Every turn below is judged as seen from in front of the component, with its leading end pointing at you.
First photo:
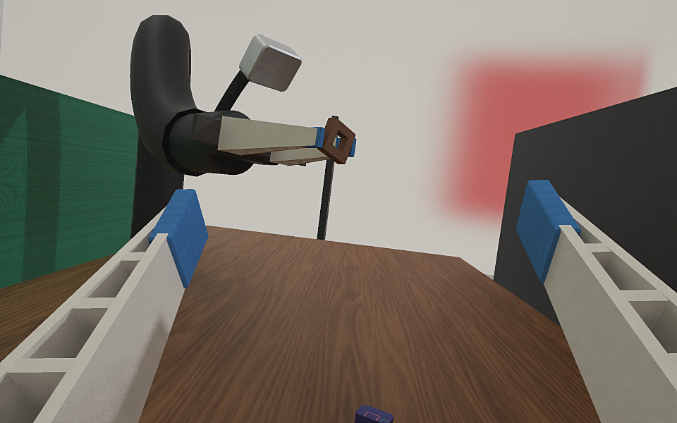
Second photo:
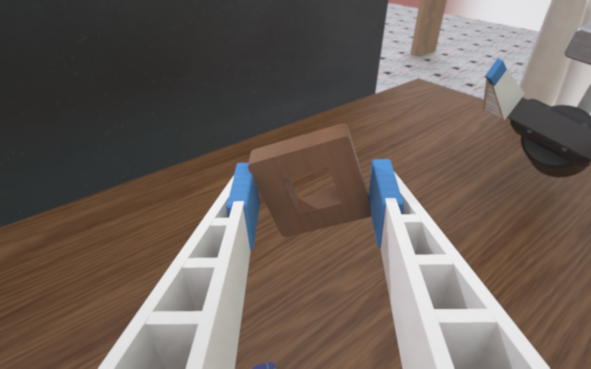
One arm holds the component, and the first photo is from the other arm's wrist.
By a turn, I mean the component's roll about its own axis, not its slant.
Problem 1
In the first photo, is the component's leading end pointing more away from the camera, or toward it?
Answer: Toward

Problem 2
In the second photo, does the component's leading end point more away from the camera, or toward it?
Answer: Away

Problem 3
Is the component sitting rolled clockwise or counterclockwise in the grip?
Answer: Clockwise
